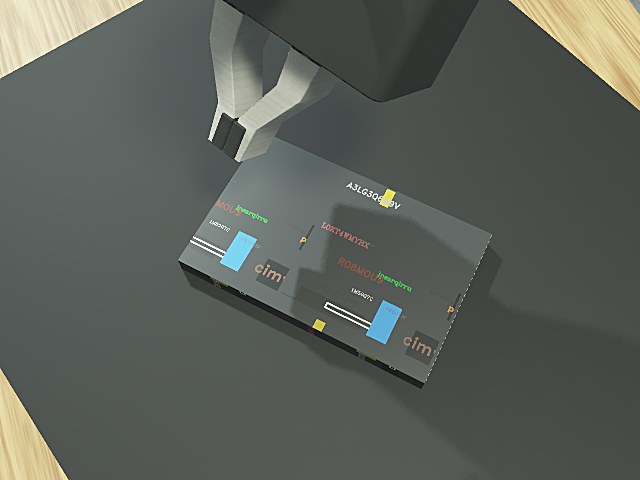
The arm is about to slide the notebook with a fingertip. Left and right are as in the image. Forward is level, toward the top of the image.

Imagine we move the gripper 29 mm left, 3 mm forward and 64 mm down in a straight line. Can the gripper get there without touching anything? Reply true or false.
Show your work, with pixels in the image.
Path of the gripper's tip: [237, 145] to [198, 202]
Height above the table: 79 mm to 15 mm
After 66 mm, a finger hits the notebook at [221, 199].
Answer: false
